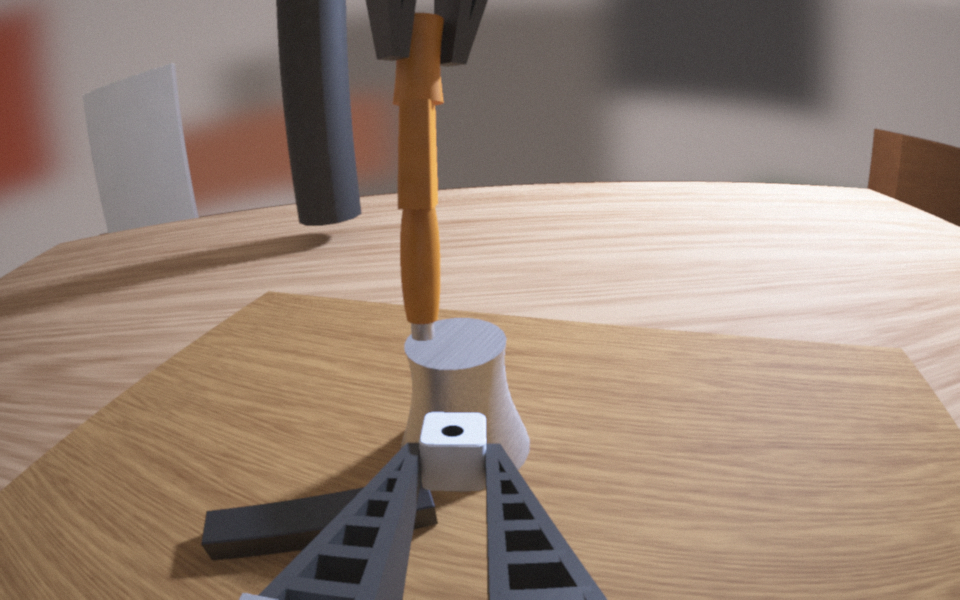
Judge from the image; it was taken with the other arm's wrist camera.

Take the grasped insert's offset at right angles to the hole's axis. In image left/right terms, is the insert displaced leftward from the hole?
Yes
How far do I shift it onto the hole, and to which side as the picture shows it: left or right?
7 mm to the right
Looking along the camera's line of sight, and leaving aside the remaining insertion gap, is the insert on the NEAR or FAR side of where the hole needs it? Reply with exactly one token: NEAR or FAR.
FAR
